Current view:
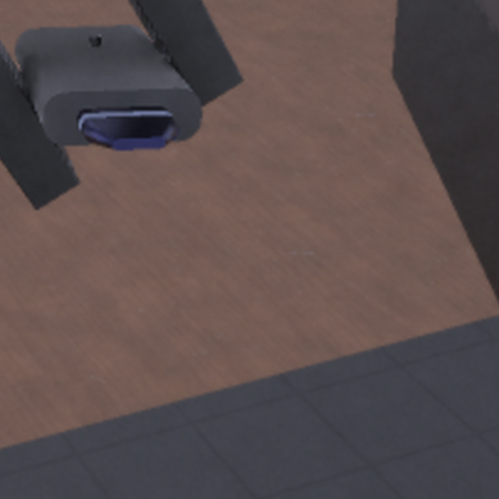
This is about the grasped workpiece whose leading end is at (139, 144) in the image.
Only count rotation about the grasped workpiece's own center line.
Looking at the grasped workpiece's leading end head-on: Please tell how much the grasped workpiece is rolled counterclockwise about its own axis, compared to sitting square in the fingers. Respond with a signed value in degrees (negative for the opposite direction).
-30
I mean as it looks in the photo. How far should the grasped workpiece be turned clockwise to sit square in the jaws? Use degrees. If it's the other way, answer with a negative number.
-30
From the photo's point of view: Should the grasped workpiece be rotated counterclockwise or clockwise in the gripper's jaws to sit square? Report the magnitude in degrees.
30 degrees counterclockwise
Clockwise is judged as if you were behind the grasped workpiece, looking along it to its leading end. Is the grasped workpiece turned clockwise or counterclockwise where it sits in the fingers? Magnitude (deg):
30 degrees counterclockwise
